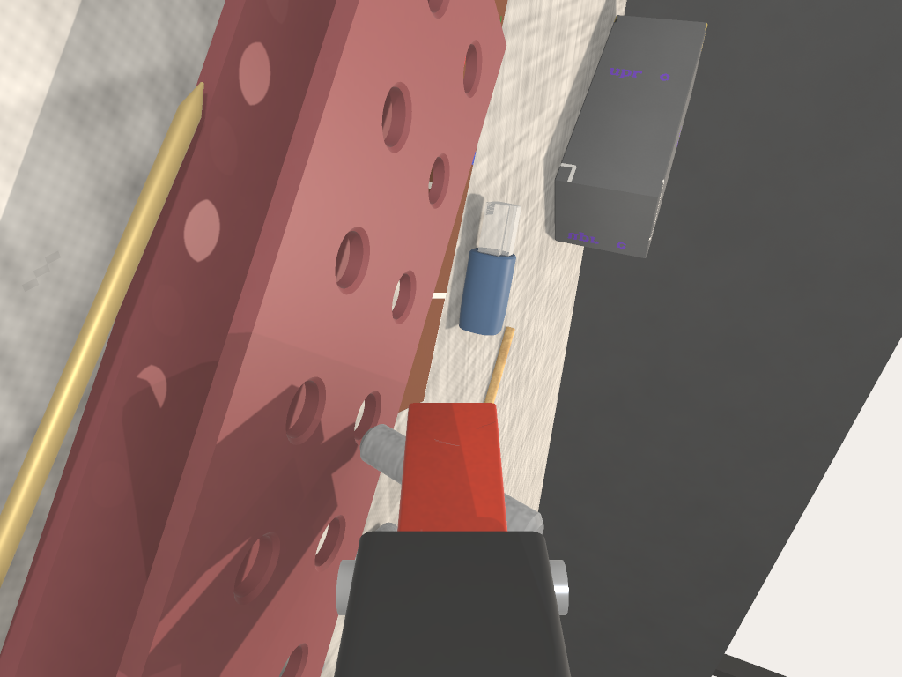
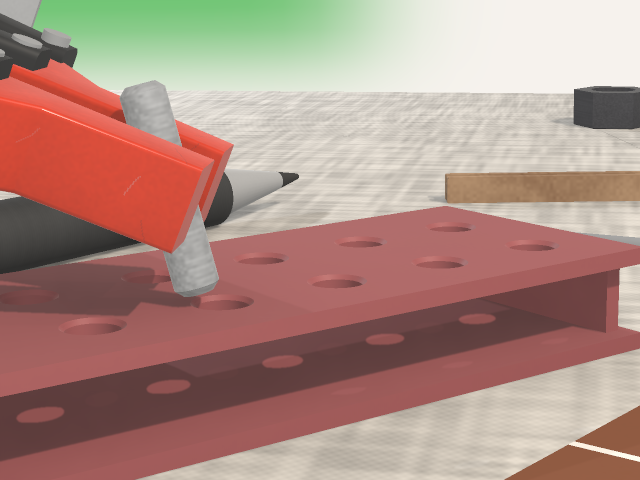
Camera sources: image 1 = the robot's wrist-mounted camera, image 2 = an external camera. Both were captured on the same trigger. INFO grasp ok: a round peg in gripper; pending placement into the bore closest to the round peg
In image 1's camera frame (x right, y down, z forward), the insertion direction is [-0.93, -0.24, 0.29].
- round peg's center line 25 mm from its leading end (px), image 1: [500, 518]

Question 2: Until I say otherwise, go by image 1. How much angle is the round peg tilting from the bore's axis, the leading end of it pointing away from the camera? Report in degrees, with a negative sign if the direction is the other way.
+10

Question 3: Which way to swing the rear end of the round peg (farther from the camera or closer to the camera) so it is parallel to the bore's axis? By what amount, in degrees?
farther, 10 deg
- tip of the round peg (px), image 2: [198, 292]
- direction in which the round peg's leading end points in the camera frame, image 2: [0.25, 0.95, 0.15]

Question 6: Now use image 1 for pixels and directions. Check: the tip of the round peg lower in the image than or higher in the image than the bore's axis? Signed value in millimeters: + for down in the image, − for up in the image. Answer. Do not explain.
+3.2

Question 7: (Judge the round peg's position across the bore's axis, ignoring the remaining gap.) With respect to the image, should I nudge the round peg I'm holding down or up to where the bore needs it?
up

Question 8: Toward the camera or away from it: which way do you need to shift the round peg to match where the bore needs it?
Away
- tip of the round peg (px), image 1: [369, 439]
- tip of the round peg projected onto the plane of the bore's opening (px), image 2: [199, 304]
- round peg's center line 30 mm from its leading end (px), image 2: [141, 88]
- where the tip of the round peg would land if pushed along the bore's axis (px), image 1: [359, 436]
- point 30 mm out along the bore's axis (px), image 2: [216, 93]
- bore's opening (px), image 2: [222, 302]
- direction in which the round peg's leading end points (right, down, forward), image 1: [-0.80, -0.37, 0.47]
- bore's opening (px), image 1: [368, 418]
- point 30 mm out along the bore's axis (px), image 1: [546, 474]

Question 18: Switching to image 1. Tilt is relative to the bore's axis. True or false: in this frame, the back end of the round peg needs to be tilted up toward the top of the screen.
True

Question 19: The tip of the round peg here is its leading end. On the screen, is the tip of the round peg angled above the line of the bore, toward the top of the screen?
Yes
